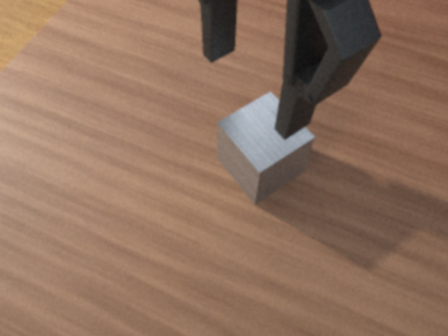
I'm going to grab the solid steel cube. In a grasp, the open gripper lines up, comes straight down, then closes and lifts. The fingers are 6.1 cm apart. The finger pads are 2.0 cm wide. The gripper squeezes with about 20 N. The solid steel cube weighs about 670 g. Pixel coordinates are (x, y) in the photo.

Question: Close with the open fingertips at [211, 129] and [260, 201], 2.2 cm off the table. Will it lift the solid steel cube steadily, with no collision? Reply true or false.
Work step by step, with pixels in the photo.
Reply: Way in: clear.
The fingers overlap it by 2.2 cm from their tips.
Width at the pads: 4.4 cm
Once gripped, the pads press on it head-on.
Weight: about 670 g
Center of mass: [262, 147], 2.0 cm horizontally from the middle of where it's gripped
The pads can hold that.
Answer: true
